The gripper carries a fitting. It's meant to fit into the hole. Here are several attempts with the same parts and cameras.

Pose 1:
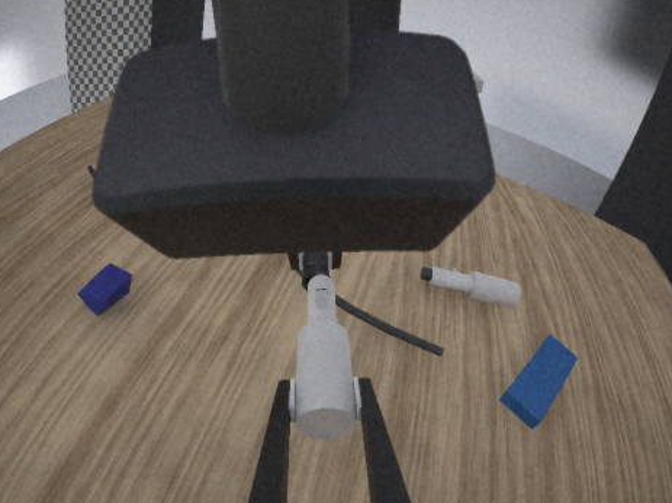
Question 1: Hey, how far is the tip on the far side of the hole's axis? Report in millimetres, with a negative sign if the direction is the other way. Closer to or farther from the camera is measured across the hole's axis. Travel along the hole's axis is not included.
-3.1
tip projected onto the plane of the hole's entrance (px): (320, 278)

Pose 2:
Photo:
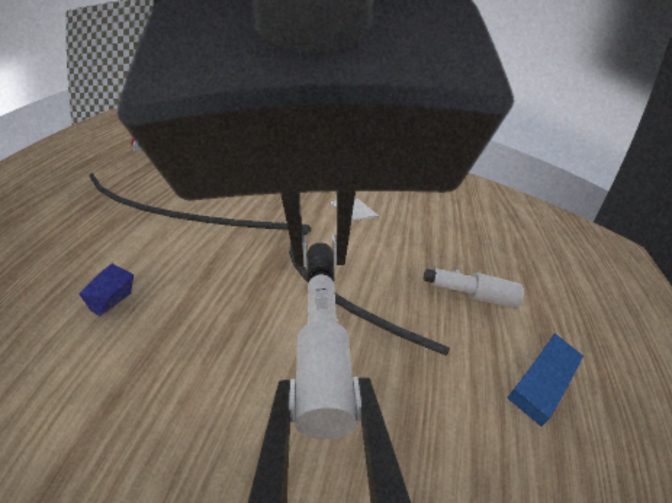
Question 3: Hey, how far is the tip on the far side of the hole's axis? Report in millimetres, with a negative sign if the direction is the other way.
0.0
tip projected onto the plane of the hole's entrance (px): (320, 278)

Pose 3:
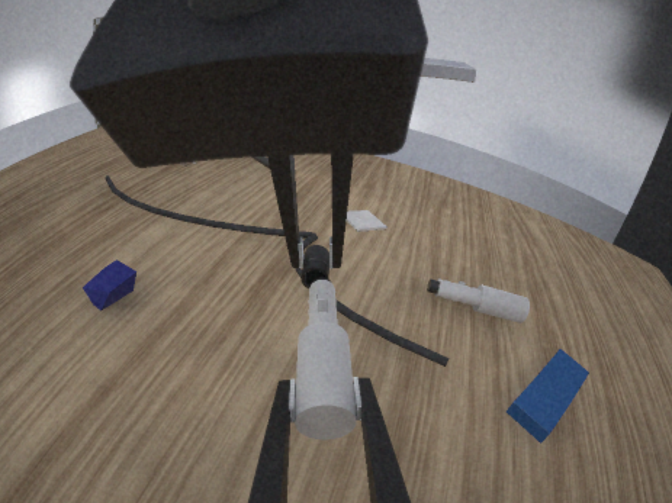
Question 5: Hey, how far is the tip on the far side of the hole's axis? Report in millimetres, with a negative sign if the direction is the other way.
2.8
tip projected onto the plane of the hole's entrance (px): (322, 284)
